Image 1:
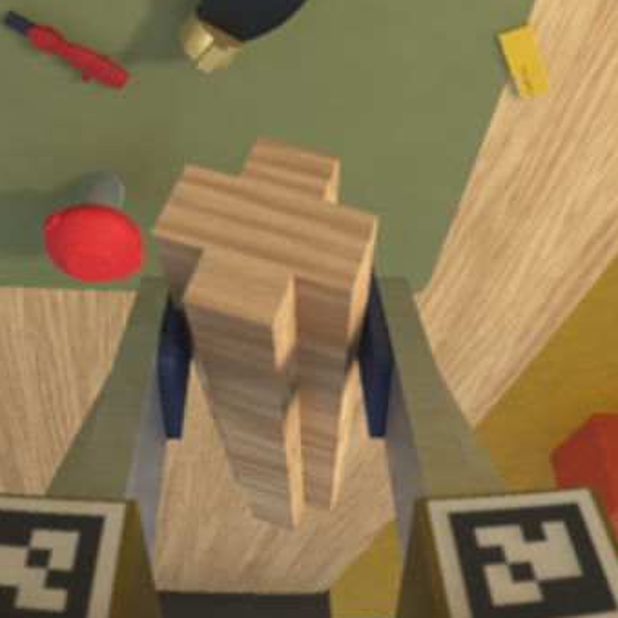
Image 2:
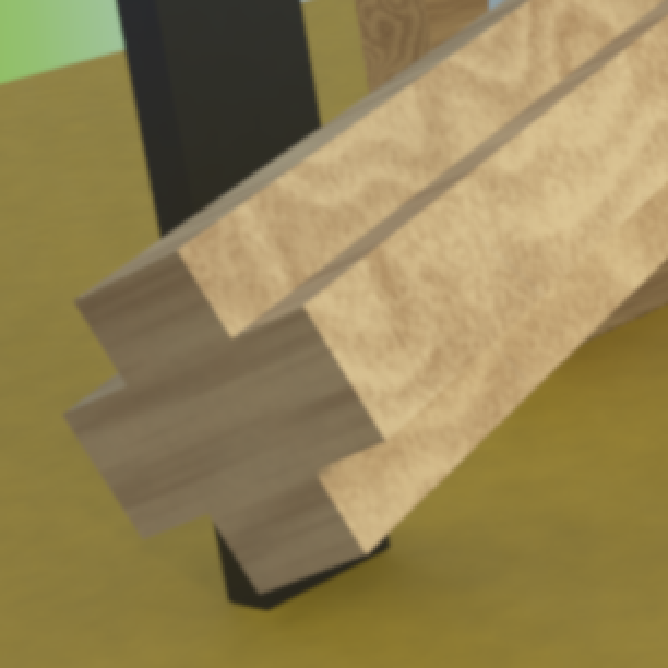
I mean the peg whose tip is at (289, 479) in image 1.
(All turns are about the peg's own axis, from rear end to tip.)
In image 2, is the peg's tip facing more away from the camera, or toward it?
toward
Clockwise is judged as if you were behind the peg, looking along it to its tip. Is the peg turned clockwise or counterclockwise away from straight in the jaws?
clockwise
